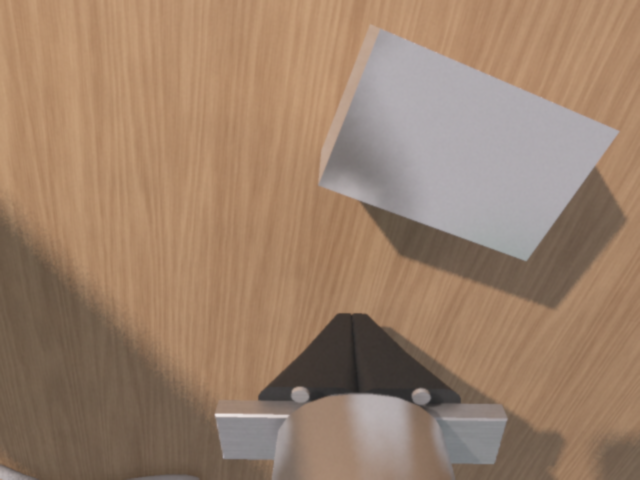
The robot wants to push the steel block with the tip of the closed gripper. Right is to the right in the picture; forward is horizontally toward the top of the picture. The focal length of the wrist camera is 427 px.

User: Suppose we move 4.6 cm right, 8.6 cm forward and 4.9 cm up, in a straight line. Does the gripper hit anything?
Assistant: No
